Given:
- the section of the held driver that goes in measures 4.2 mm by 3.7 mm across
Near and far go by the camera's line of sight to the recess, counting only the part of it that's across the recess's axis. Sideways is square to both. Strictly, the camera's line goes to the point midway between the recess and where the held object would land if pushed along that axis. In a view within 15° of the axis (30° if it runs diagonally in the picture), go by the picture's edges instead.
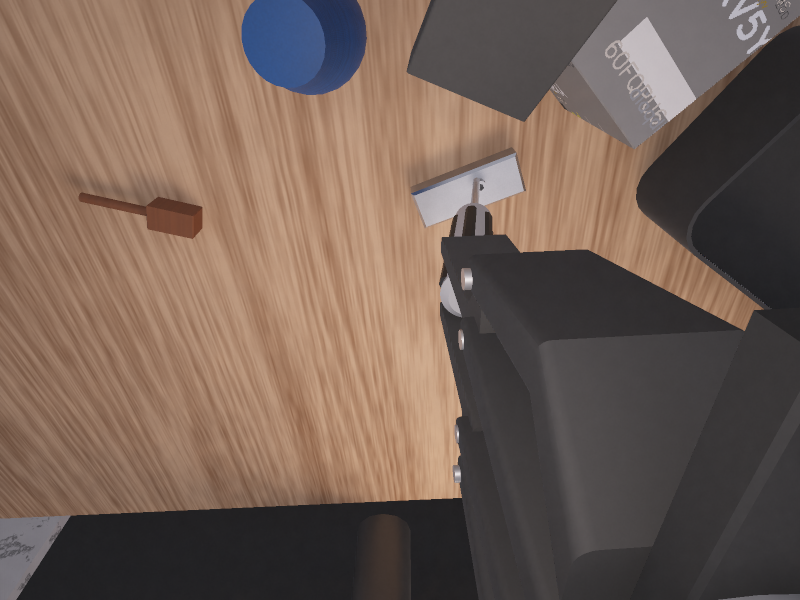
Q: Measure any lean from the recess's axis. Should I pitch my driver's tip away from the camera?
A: No.
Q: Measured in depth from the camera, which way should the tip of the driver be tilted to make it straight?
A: Toward the camera
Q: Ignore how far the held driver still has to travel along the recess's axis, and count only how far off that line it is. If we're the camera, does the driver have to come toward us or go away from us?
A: away from us
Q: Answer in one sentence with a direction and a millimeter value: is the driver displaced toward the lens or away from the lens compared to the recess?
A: It is displaced 6.8 mm toward the lens.
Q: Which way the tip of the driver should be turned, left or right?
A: It should be turned to the left.
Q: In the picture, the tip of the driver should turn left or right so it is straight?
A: left
